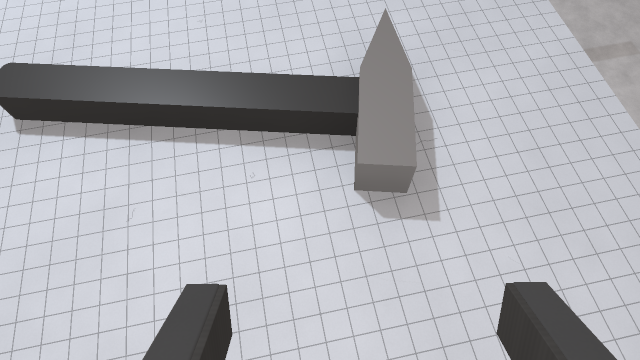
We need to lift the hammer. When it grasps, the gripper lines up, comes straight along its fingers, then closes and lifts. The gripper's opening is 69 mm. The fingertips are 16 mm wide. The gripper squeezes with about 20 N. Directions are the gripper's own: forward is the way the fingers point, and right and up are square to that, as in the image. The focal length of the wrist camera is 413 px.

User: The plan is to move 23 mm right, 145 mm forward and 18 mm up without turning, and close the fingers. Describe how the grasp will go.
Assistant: It's held firmly, and lifts cleanly.

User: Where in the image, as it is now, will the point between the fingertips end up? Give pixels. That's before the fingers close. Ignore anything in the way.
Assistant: [383, 113]

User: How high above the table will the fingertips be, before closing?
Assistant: 23 mm

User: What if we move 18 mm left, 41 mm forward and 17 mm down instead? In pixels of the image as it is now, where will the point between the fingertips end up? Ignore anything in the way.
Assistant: [303, 273]

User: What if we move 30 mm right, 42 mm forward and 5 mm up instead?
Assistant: [440, 216]
